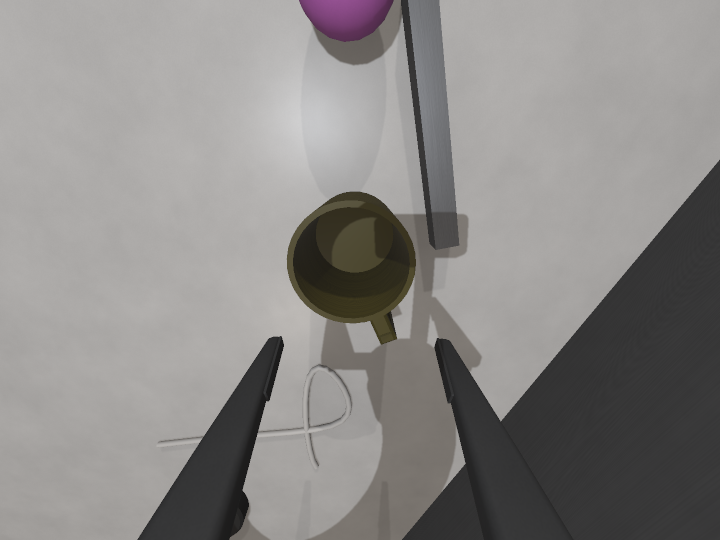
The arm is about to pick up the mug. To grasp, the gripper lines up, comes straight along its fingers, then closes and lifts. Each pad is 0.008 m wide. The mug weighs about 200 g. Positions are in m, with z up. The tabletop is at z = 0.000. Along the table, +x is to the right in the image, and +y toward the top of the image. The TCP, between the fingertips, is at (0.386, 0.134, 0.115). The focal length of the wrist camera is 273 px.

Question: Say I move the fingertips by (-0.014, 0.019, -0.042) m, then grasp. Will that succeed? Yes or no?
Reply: No
